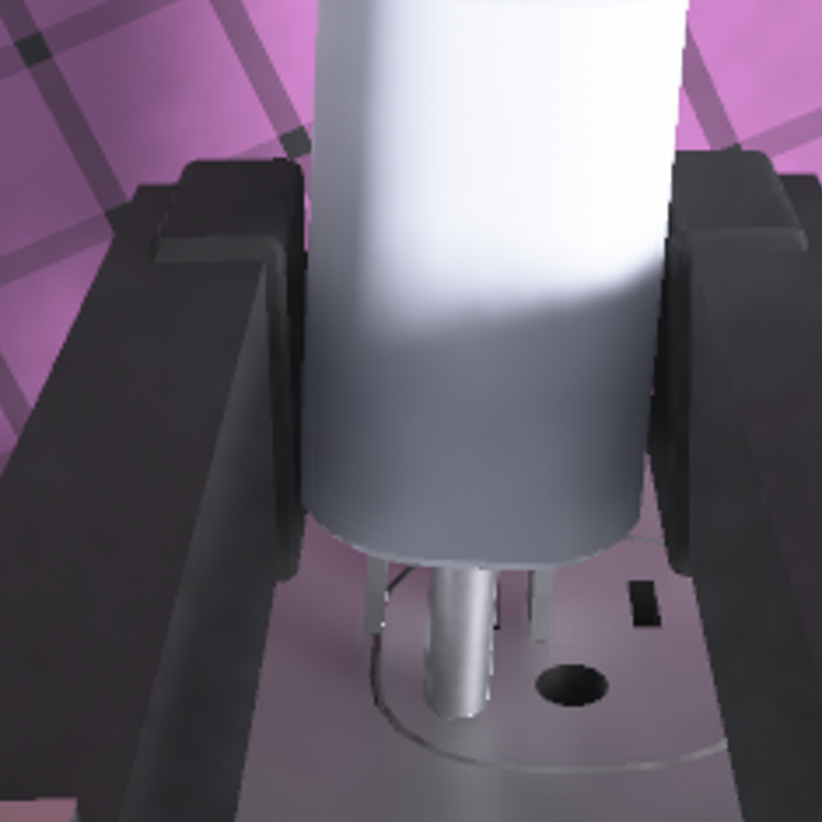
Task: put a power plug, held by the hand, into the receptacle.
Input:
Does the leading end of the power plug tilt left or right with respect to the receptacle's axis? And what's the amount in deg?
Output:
4 deg left

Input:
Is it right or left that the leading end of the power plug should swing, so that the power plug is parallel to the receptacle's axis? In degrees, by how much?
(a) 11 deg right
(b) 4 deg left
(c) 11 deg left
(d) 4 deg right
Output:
d

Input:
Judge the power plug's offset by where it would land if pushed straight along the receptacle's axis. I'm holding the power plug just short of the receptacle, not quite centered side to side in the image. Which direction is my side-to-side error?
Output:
Leftward.

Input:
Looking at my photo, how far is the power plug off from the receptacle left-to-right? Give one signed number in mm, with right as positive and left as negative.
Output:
-8.6 mm

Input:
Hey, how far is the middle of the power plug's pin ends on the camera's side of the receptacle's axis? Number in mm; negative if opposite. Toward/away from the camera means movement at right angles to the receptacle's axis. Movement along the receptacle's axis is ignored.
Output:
3.0

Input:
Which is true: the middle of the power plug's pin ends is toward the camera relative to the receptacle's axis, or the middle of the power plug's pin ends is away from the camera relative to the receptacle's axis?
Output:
Toward

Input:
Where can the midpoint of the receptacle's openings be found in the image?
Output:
(567, 640)

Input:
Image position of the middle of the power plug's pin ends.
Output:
(456, 656)

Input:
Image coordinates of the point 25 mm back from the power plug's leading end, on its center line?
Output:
(475, 354)

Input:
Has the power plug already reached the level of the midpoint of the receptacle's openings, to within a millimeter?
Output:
Yes

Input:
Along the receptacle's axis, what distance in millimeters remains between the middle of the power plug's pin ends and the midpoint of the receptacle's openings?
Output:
0.6 mm

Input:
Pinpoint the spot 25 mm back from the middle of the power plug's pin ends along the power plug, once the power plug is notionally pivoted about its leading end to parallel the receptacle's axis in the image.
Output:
(449, 351)

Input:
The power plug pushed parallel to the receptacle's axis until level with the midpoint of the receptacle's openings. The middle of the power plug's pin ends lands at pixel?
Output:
(456, 663)
